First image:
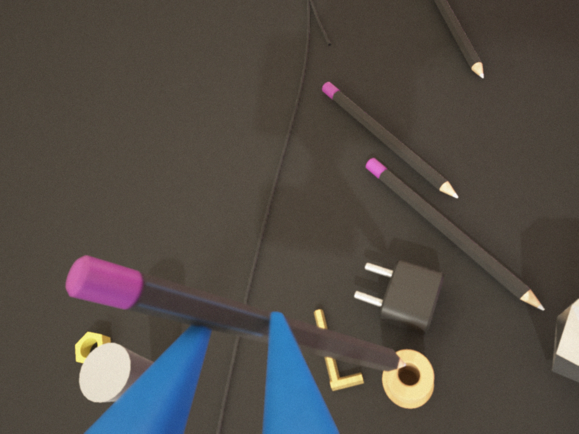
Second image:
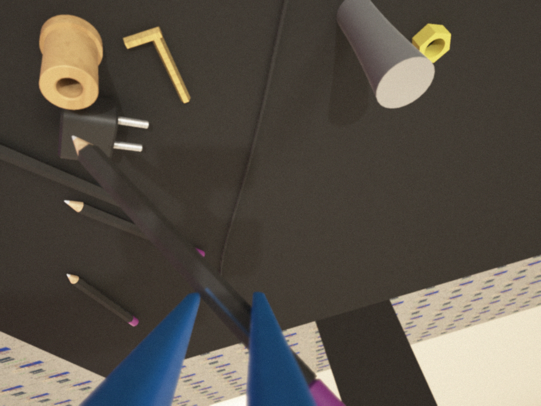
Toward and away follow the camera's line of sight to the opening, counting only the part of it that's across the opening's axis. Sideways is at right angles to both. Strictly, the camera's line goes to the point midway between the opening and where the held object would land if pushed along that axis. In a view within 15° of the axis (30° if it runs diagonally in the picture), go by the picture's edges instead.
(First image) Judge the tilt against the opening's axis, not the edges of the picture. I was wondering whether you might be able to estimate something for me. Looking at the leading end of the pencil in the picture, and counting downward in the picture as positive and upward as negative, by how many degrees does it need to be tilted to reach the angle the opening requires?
-1.6°

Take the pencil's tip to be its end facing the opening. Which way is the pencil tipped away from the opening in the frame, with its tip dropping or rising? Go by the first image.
dropping

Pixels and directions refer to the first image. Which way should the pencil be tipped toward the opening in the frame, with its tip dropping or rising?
rising

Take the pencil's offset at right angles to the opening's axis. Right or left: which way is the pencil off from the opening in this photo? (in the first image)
It's off to the left.

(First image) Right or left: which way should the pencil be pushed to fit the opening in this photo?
It should be pushed to the right.

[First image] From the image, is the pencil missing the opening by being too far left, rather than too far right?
Yes

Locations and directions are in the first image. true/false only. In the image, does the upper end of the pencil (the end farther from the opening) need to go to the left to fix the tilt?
false
